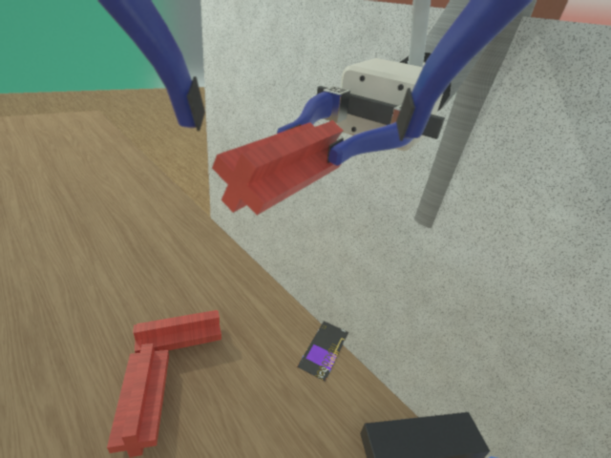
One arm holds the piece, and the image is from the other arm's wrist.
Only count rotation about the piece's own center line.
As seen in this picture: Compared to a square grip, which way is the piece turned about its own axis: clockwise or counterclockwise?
clockwise
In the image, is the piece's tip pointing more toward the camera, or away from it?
toward
